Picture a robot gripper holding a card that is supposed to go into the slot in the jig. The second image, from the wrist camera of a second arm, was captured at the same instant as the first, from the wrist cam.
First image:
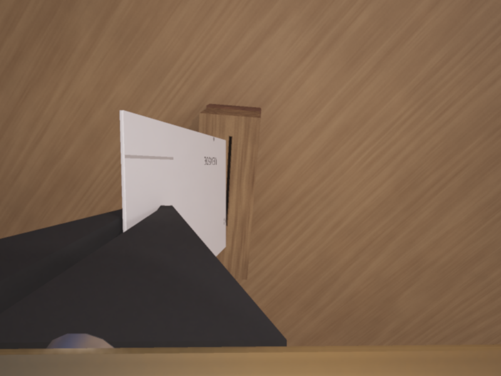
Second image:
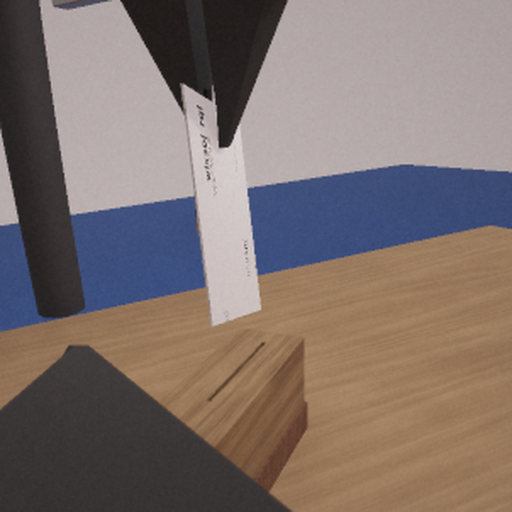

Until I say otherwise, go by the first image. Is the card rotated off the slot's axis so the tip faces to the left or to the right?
right

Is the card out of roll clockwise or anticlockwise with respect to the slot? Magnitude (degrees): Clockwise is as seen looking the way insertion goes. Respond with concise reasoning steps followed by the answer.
Across its tip, its midline runs from (225, 243) to (225, 143)
Matched to the slot, that would run from (220, 243) to (229, 143)
So it's rolled about 5° anticlockwise
So: anticlockwise, 5°

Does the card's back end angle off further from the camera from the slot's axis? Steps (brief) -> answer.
Tip at (225, 194)
50 mm back along its center line: (186, 208)
If it were straight, that would be at (212, 244)
The difference has a component of 26.2 px nearer to the camera
At about 2.57 px/mm, that's 26.2 / 2.57 = 10.2 mm
Its back end leans asin(10.2 / 50) = 12° that way, so its tip points further from the camera
So: no

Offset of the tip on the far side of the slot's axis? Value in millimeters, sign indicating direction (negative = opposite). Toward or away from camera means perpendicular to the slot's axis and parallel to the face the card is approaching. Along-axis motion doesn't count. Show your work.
The first image: tip at (225, 194), slot at (227, 183)
The second image: tip at (238, 317), slot at (238, 368)
Let g be the gap along the axis, d the offset away from the first image's camera, and s the offset to the right in the first image
s ≈ -0.2 mm
In the first image it looks 5.5 mm out along the axis: 0.33 g + 0.94 d = 5.5
In the second image it looks 20.7 mm out along the axis: 0.88 g - 0.38 d - 0.28 s = 20.7
Solving: g = 22.6 mm, d = -2.1 mm
So: -2.1

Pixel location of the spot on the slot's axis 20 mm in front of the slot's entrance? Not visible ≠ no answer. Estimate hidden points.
(225, 196)

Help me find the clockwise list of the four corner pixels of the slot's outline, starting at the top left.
(228, 137), (231, 137), (227, 225), (224, 225)

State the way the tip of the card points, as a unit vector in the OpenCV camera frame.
[0.18, -0.08, 0.98]

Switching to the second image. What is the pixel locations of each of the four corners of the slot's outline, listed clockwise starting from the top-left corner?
(261, 342), (265, 343), (211, 399), (207, 398)

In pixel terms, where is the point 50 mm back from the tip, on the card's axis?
(224, 194)

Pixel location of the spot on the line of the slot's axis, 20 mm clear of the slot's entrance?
(236, 325)

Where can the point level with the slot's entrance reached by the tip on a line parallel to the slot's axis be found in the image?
(241, 366)

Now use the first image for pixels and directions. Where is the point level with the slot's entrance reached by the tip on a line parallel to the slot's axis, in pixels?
(228, 180)

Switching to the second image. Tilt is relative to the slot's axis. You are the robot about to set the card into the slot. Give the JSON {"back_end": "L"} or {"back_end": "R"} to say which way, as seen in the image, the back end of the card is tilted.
{"back_end": "L"}
